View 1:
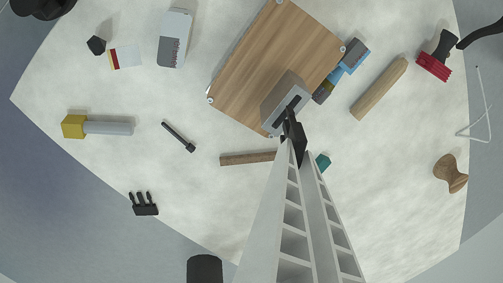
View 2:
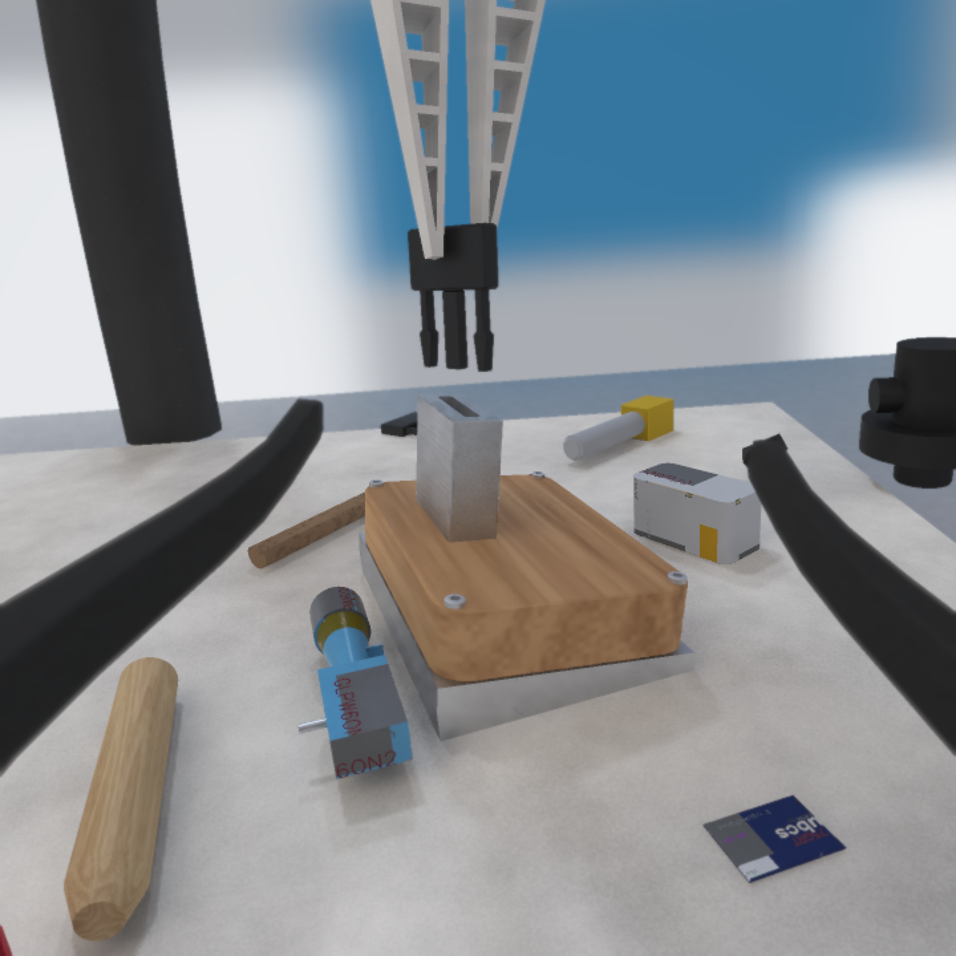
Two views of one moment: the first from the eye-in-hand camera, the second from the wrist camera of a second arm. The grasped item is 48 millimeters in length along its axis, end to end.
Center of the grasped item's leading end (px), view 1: (285, 122)
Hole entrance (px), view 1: (286, 112)
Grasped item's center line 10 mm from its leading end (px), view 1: (287, 129)
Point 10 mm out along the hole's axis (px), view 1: (287, 117)
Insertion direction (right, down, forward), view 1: [0.00, -0.53, 0.85]
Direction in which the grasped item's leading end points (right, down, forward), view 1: [-0.03, -0.60, 0.80]
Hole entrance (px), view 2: (458, 406)
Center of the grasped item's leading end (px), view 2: (457, 368)
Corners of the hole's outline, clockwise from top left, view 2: (437, 396), (451, 396), (481, 416), (465, 416)
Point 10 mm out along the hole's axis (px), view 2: (459, 377)
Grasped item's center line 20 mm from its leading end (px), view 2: (454, 310)
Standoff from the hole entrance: 13 mm
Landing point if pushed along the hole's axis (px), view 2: (455, 404)
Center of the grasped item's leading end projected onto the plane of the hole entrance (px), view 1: (283, 115)

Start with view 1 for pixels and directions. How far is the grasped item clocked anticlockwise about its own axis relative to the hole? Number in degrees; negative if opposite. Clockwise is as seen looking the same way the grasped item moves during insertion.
29

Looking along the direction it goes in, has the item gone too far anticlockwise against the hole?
Yes

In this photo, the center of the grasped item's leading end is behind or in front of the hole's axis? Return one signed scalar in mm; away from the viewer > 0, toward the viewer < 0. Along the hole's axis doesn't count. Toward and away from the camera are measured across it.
2

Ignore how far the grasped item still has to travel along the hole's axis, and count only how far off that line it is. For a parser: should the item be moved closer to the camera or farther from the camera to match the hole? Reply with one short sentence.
It should be moved closer to the camera.

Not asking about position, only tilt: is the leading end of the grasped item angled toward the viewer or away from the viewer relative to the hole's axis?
Toward

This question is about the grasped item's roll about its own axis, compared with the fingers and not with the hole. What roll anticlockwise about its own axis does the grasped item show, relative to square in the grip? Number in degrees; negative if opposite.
29
